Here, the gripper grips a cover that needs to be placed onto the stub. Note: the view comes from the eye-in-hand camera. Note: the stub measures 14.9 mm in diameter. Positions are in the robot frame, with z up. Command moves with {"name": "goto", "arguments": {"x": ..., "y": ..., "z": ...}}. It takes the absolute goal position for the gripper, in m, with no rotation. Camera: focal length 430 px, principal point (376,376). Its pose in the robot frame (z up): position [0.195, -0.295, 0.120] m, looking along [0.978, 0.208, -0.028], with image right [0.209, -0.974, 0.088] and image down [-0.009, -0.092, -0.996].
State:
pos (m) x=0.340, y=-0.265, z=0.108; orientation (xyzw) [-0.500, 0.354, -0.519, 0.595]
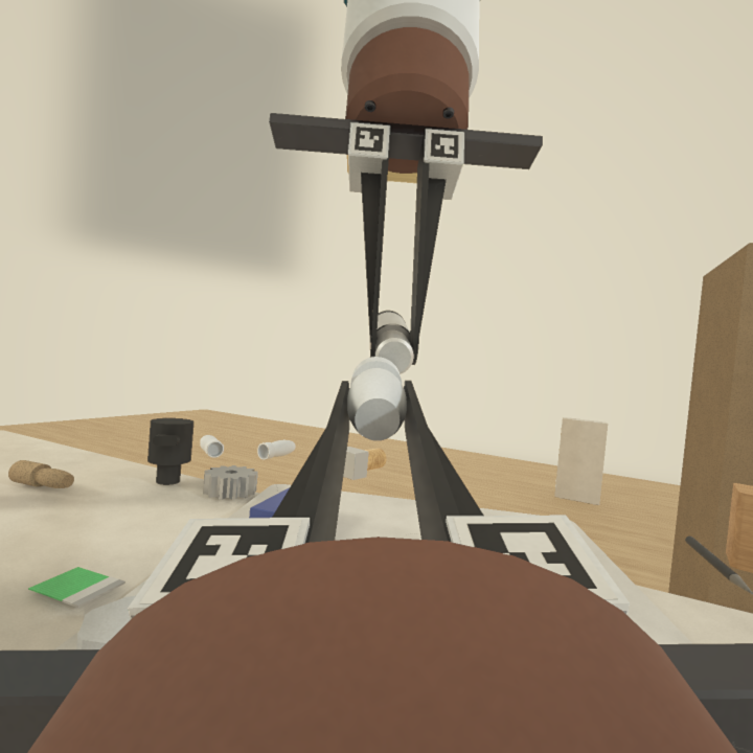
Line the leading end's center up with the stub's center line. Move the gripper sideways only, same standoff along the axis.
{"name": "goto", "arguments": {"x": 0.339, "y": -0.272, "z": 0.117}}
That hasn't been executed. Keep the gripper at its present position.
{"name": "goto", "arguments": {"x": 0.340, "y": -0.265, "z": 0.108}}
